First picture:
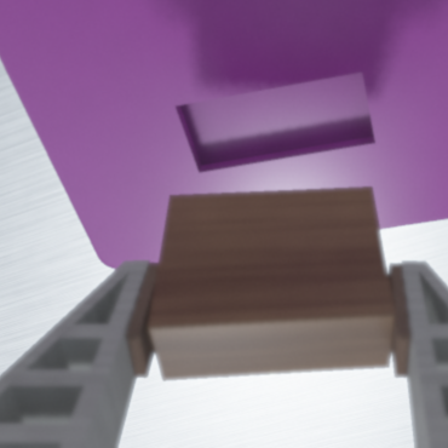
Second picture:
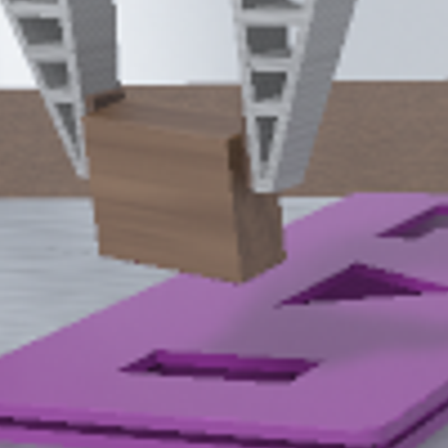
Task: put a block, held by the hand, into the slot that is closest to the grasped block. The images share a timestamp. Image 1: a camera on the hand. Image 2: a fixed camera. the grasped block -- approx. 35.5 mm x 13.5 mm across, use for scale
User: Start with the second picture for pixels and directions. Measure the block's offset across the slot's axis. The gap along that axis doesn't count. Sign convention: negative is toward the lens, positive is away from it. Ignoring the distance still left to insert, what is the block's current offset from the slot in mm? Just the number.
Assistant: -5.2
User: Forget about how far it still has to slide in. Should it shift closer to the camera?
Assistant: No
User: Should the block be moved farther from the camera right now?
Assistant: Yes
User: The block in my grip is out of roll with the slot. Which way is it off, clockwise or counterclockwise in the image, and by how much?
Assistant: Clockwise, by 11°.
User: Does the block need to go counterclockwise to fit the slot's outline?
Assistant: Yes
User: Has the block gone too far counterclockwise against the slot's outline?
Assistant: No
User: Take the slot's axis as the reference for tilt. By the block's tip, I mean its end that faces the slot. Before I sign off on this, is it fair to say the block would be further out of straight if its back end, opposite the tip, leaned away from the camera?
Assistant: No
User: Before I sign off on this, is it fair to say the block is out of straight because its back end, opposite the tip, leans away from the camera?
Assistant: No
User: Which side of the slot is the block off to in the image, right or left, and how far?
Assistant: Left, 3.7 mm
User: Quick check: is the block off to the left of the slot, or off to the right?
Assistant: It's off to the left.
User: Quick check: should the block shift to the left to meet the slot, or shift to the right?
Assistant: It should shift to the right.
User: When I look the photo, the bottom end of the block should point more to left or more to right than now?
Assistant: left
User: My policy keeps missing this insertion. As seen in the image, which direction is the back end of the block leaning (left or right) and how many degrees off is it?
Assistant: Left, 2 degrees
